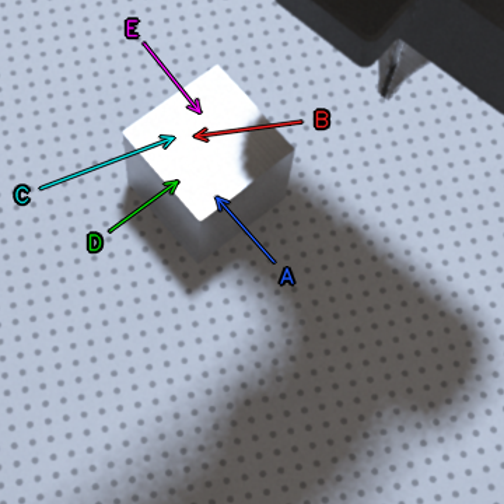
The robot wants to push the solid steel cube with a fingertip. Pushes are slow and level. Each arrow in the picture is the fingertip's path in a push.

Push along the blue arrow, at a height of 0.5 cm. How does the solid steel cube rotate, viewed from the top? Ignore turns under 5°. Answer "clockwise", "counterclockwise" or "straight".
straight
